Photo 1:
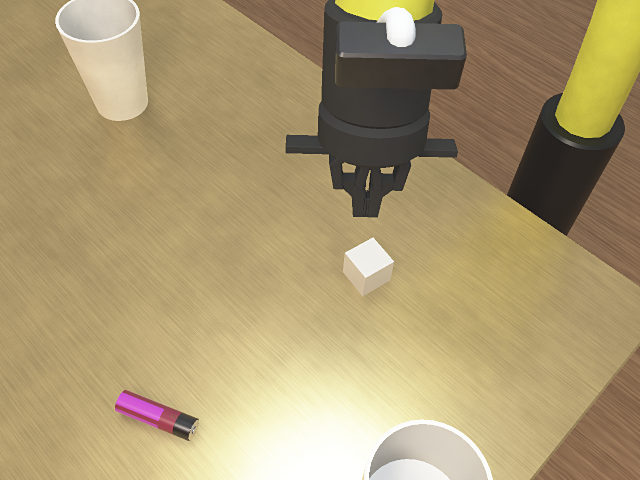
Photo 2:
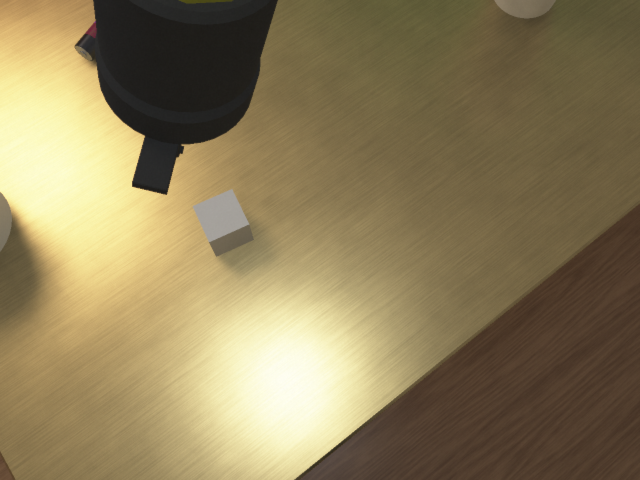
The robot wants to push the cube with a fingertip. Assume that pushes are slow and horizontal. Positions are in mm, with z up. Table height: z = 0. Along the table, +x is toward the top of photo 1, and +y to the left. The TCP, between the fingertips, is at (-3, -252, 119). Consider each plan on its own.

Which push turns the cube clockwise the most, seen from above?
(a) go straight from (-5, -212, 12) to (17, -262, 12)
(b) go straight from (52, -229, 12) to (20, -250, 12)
(a)
